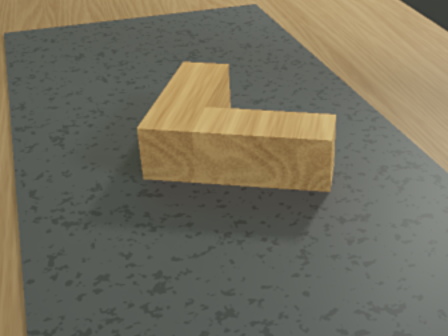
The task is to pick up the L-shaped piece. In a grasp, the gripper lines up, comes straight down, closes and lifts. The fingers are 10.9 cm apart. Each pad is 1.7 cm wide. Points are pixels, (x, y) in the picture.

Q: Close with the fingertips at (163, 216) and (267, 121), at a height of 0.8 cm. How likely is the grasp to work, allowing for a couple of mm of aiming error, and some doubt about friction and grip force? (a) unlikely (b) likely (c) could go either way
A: b
